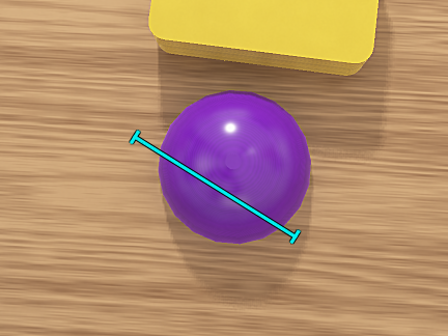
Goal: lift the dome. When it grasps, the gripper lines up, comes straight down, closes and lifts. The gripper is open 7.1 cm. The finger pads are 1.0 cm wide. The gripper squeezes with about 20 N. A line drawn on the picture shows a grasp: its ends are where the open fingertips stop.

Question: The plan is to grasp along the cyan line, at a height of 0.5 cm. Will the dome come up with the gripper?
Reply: Yes.
